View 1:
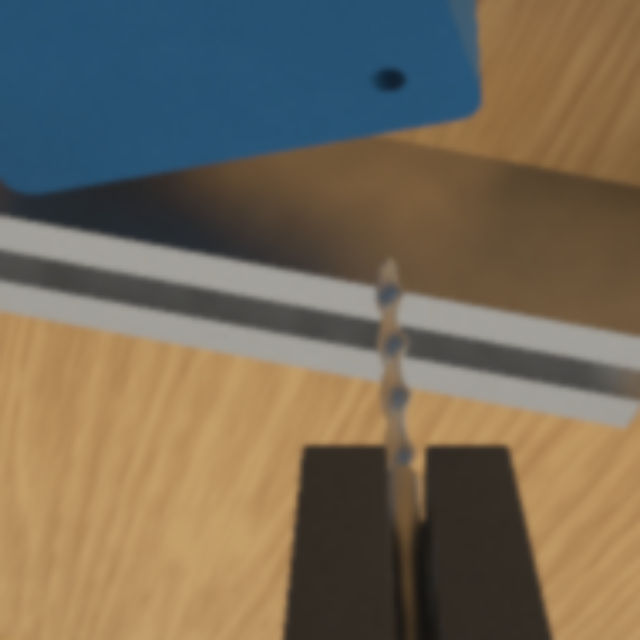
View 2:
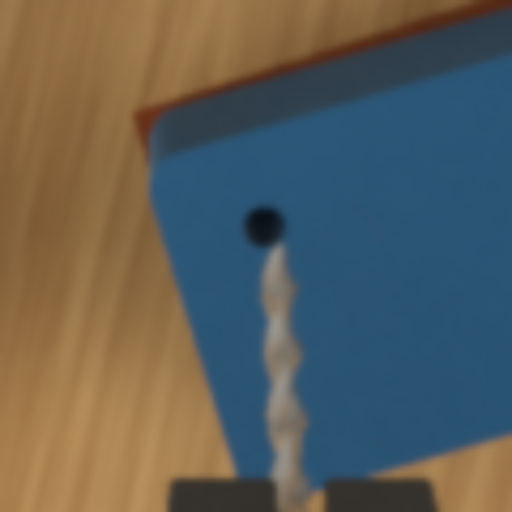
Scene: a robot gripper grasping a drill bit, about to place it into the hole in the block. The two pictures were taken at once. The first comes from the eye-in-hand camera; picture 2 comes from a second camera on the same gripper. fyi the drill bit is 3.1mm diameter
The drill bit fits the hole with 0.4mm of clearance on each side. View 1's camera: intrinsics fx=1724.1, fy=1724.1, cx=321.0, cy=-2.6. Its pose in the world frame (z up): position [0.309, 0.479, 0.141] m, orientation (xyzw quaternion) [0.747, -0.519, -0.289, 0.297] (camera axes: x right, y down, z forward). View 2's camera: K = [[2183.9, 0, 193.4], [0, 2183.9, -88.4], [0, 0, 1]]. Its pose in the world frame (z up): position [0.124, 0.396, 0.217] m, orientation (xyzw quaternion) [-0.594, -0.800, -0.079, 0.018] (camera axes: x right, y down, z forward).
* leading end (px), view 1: (388, 270)
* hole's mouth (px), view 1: (388, 80)
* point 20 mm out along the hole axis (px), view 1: (390, 226)
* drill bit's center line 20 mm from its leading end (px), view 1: (396, 397)
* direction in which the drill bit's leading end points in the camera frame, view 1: [0.00, -0.46, 0.89]
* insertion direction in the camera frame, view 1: [0.02, -0.73, 0.69]
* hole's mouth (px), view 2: (264, 226)
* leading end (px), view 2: (279, 259)
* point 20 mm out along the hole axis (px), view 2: (275, 293)
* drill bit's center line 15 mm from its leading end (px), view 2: (285, 377)
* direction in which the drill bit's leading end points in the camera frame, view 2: [0.00, -0.46, 0.89]
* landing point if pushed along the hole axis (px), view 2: (265, 186)
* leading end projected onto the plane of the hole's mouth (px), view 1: (386, 102)
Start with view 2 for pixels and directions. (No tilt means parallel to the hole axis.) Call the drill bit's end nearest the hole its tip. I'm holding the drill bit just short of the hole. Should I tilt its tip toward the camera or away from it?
Away from the camera.
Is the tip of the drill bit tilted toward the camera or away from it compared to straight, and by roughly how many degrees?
Toward the camera, 19°
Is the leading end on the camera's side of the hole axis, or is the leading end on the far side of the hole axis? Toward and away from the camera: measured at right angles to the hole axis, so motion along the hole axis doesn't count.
camera's side
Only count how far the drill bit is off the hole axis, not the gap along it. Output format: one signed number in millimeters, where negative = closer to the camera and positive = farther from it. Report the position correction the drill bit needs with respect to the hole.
3.7
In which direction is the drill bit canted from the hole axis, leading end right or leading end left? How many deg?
4° right
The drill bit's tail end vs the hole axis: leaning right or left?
left
